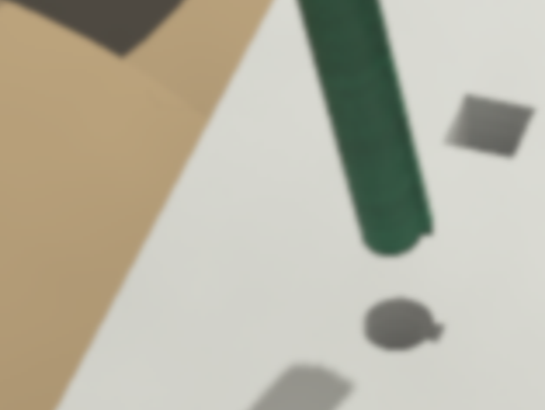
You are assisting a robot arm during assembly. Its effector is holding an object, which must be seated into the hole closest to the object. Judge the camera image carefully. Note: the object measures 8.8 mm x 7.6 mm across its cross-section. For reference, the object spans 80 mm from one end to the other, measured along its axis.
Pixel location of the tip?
[392, 229]
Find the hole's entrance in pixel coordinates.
[397, 324]
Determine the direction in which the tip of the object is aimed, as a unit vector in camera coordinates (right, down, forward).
[0.16, 0.59, 0.79]
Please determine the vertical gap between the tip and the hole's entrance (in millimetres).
11 mm
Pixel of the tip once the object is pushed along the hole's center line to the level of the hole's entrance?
[397, 293]
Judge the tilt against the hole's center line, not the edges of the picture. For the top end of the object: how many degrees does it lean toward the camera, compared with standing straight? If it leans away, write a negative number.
+12°
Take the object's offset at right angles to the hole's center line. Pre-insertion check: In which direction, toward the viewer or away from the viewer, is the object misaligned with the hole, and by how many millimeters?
Away from the viewer, 5 mm
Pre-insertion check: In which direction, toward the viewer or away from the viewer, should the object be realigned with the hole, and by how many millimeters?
Toward the viewer, 5 mm
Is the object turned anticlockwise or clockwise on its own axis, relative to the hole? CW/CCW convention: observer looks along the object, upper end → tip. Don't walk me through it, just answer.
anticlockwise
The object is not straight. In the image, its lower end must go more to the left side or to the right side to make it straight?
left
